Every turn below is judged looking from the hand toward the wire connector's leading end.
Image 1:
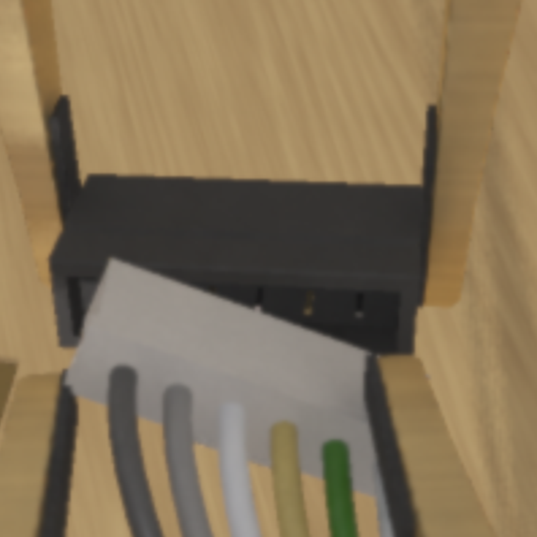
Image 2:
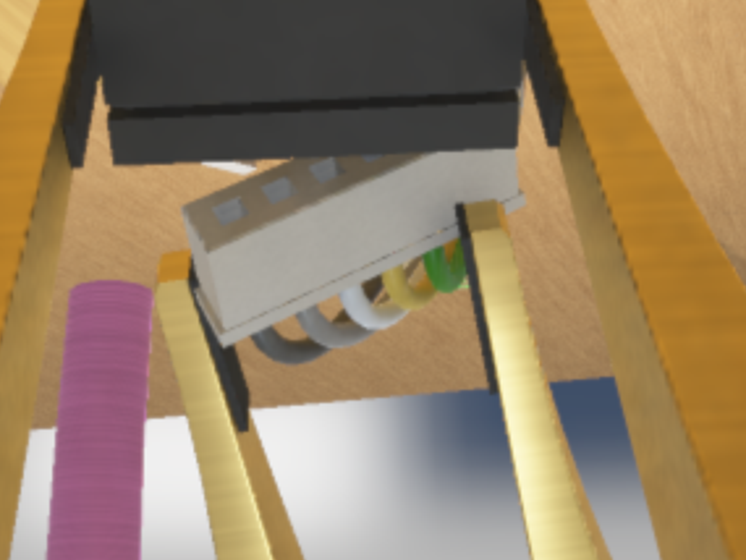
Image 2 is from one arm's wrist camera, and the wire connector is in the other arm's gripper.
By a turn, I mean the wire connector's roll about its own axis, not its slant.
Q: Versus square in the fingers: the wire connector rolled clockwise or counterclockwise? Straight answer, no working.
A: Clockwise

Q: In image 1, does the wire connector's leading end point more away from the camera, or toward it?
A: Away
